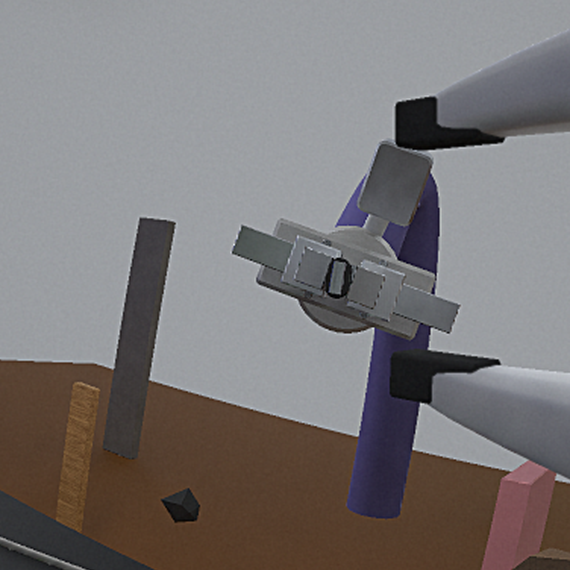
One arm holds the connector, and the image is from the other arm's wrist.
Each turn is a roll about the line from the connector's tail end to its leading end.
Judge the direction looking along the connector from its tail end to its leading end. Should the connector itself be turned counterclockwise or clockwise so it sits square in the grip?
Counterclockwise
